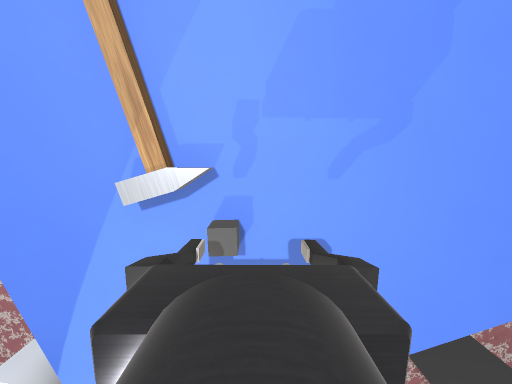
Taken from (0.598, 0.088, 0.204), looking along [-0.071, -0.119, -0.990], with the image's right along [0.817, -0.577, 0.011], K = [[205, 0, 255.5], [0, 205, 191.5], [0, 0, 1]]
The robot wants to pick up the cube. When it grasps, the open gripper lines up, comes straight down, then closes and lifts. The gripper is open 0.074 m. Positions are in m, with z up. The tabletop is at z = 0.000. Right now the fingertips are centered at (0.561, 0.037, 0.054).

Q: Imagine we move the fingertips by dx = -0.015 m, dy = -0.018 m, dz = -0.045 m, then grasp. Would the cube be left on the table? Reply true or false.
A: true

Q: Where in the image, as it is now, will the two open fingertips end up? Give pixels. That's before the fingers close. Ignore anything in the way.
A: (214, 249) and (288, 249)

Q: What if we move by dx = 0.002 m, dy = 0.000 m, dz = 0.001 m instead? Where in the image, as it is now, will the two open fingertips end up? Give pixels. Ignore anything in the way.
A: (206, 245) and (303, 245)

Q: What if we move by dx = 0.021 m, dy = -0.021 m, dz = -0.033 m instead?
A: (244, 236) and (323, 236)

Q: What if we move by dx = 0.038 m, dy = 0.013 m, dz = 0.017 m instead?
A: (232, 208) and (343, 209)

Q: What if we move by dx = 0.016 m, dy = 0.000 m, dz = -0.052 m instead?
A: (229, 216) and (302, 216)
